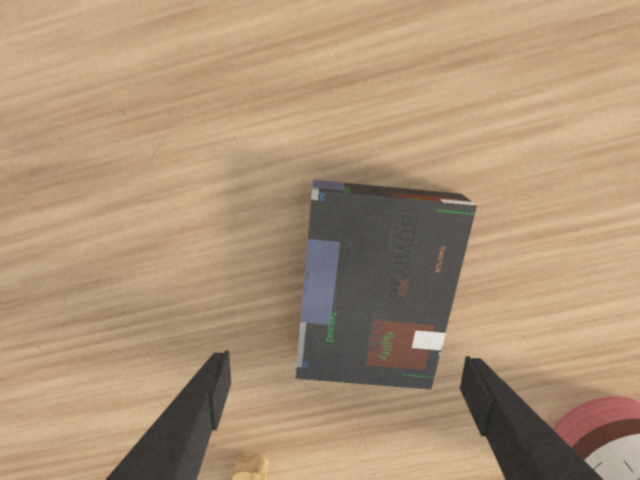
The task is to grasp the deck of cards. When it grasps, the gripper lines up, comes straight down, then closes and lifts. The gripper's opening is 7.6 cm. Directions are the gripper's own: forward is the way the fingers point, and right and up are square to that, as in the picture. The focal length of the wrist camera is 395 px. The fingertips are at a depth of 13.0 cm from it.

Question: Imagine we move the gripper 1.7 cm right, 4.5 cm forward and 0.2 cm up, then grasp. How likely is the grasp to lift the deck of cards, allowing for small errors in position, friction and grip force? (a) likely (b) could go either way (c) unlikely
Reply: b
